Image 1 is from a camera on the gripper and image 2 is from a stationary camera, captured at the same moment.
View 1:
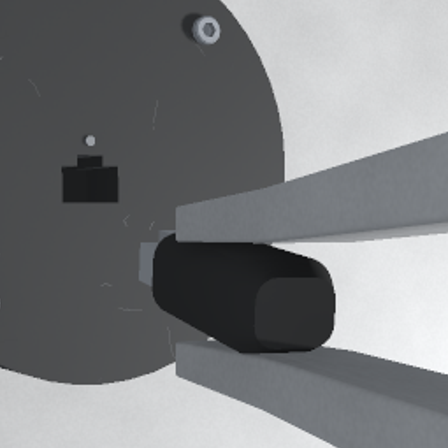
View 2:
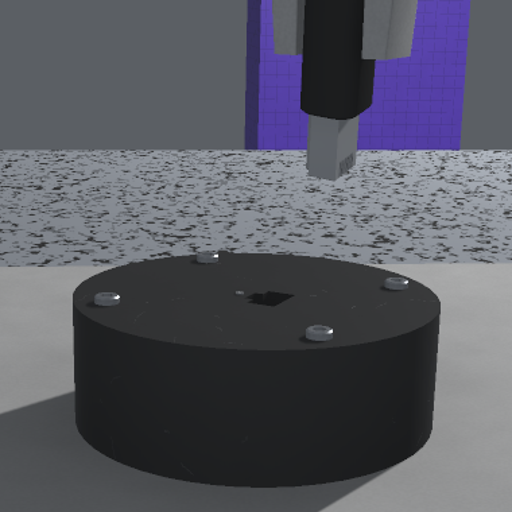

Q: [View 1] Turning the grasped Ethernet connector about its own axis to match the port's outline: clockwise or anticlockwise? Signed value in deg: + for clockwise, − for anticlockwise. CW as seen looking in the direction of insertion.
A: -1
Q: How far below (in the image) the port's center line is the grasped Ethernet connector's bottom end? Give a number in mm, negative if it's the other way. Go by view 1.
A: 14.5
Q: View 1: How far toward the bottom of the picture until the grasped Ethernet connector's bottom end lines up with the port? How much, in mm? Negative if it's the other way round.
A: -14.5
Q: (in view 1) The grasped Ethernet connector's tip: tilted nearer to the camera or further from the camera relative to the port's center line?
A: Further
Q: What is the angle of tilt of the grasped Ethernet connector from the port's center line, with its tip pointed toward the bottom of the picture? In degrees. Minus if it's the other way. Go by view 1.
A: -6
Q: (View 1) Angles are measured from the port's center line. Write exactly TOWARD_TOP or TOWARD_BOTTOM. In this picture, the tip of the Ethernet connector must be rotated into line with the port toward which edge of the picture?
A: TOWARD_BOTTOM
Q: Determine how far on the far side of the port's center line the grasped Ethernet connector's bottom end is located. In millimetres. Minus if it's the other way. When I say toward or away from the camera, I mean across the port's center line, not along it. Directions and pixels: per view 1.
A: 0.1
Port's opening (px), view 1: [90, 184]
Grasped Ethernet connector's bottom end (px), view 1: [171, 261]
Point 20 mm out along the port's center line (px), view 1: [136, 180]
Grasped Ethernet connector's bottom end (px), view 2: [332, 170]
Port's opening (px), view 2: [271, 298]
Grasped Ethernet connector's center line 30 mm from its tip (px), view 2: [340, 40]
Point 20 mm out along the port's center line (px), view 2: [273, 217]
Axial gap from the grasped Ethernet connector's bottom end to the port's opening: 32.3 mm
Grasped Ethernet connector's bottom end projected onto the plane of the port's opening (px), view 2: [326, 306]
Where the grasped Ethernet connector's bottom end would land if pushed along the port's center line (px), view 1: [92, 257]
